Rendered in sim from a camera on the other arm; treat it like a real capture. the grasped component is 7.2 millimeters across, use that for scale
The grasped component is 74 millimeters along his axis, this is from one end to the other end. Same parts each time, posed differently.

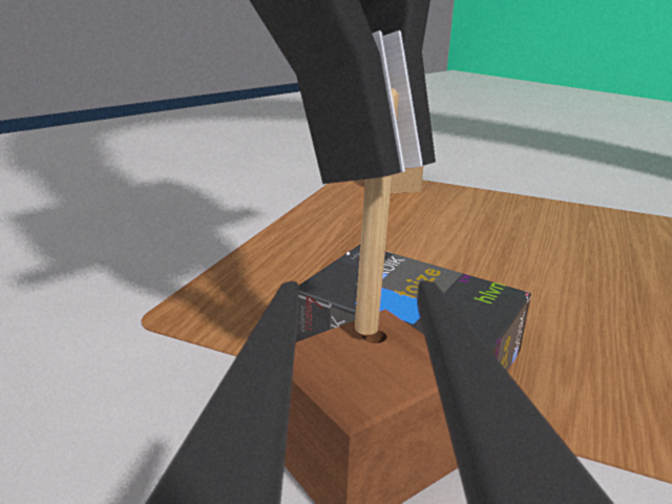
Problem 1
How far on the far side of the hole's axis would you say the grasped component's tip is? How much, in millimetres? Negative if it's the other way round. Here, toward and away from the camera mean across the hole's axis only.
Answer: -1.1

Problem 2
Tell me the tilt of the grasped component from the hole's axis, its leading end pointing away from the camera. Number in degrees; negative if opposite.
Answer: -1

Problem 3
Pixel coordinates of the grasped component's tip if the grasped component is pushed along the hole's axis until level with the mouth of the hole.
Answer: (365, 337)

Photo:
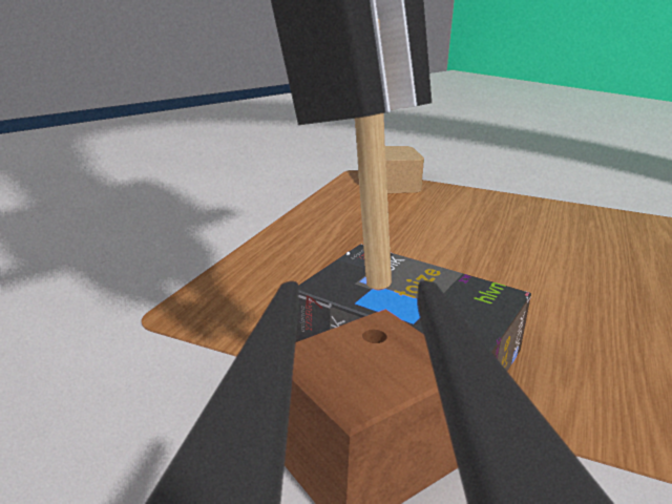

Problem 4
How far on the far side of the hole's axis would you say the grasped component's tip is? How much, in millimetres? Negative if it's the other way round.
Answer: -5.4

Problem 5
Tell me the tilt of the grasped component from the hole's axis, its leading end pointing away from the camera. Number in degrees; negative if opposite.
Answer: 6

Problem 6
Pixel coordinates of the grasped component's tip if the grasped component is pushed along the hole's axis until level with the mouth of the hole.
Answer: (375, 346)

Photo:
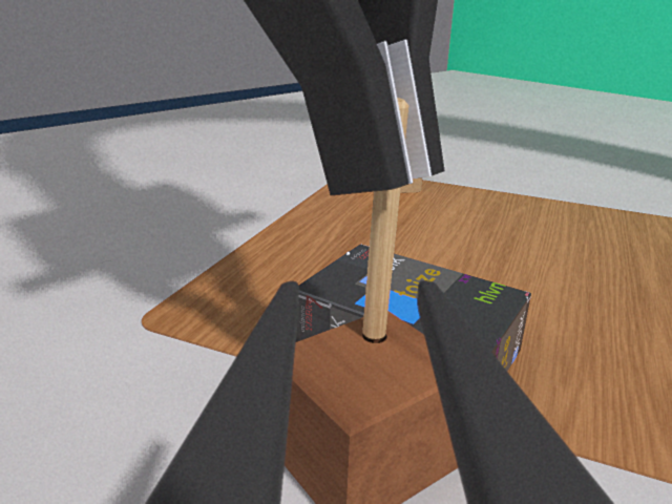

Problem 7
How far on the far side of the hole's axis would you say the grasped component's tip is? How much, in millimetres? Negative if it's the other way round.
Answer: 0.2

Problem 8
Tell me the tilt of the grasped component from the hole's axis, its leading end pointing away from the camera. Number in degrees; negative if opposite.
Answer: 3

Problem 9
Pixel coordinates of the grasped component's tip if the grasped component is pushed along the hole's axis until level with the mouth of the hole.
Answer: (373, 335)

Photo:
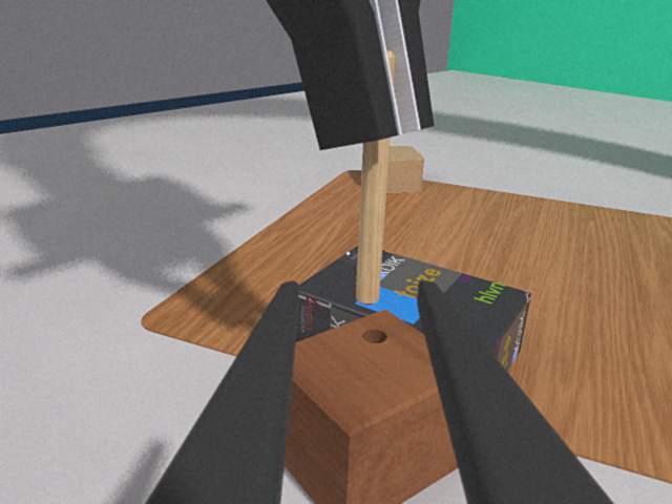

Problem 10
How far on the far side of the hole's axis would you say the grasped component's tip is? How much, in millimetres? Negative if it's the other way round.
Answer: 2.1

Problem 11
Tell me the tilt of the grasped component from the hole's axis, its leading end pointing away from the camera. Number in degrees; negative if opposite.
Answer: 0

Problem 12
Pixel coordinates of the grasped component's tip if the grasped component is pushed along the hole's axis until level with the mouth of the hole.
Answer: (365, 332)

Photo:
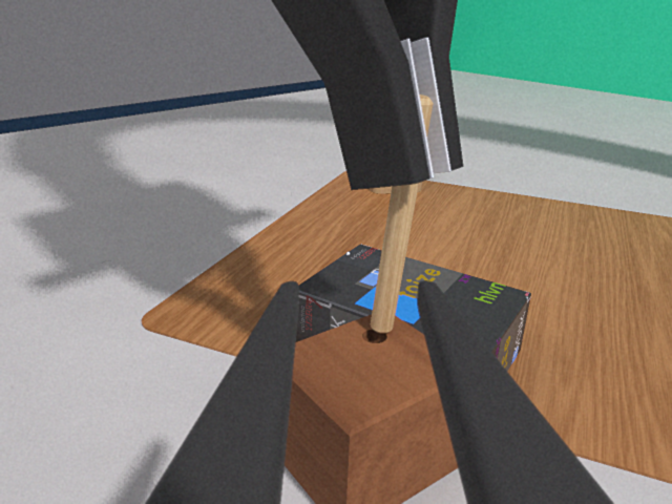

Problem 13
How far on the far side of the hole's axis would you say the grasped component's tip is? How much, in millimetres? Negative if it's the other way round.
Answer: 3.2

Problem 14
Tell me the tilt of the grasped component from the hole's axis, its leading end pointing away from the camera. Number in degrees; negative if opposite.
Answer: 2

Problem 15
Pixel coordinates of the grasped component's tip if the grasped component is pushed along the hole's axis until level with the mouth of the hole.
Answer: (380, 331)

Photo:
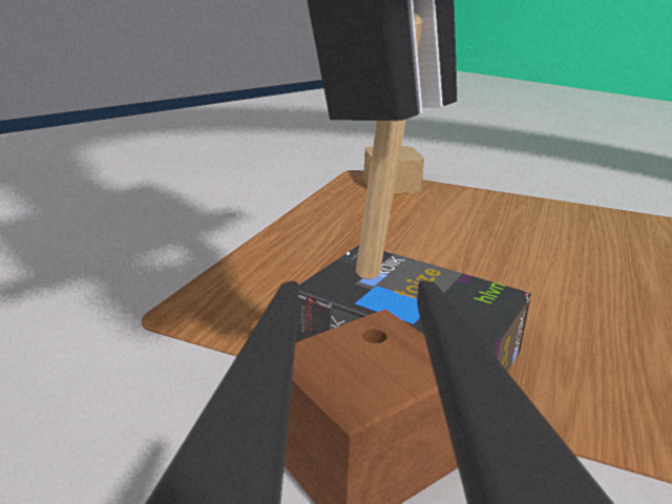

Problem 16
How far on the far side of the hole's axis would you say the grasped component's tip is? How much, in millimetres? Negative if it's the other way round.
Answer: -0.8

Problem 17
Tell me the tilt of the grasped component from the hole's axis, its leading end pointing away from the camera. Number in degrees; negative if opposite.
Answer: 9

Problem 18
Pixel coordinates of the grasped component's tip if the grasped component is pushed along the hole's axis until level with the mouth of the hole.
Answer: (363, 337)

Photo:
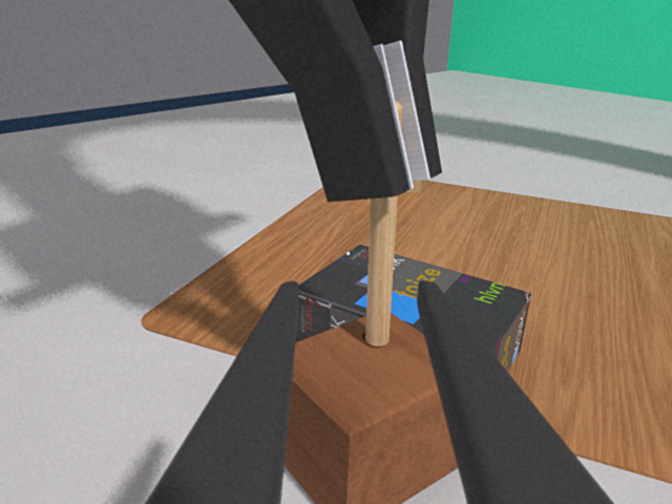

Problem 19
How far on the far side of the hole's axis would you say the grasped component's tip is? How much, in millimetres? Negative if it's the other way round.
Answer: -3.6

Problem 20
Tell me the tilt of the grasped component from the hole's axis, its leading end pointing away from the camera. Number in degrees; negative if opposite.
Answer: 2

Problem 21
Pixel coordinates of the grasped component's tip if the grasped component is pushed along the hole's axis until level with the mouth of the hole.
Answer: (377, 343)

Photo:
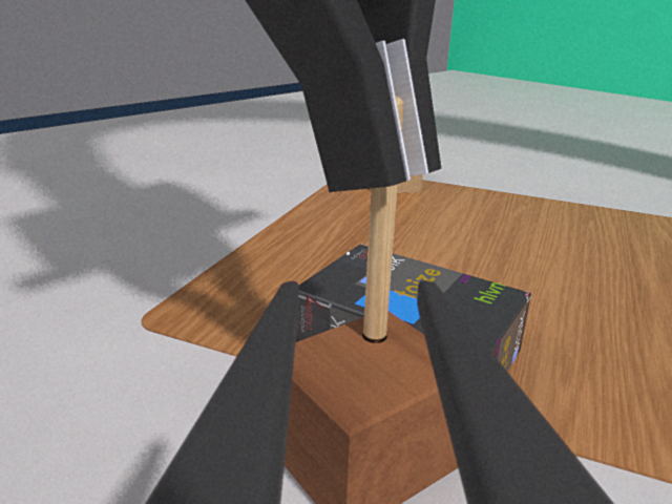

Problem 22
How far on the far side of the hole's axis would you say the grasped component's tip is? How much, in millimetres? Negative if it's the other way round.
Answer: 0.0

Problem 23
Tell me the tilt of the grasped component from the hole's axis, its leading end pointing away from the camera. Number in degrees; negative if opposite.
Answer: 0

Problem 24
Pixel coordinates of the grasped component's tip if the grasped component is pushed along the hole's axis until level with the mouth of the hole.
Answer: (374, 336)
